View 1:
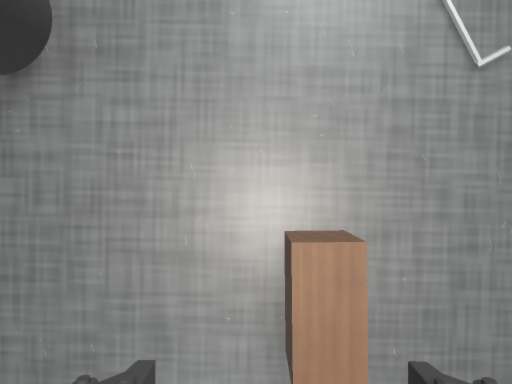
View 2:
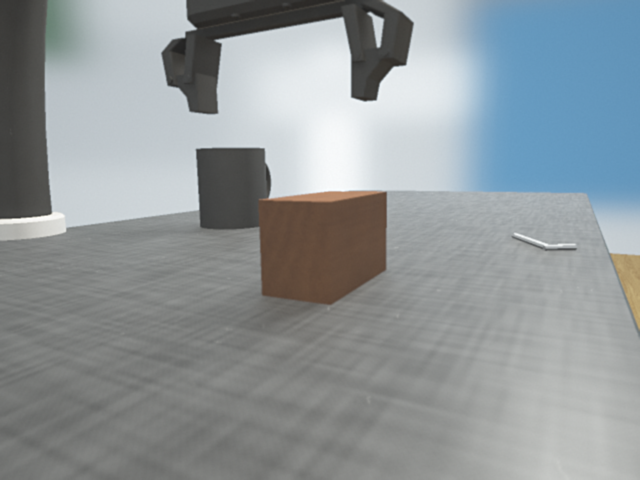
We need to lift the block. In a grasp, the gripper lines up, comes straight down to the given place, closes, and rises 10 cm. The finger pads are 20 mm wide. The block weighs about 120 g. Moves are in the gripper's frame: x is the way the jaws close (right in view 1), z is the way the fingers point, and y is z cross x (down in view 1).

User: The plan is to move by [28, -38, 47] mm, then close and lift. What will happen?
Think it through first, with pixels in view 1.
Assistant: Open fingertips: [231, 267] and [422, 267]
Their height above the table: 58 mm
Way in: clear.
Between the pads: nothing. They close 5 mm short of it.
Answer: The fingers miss it, and close on air.
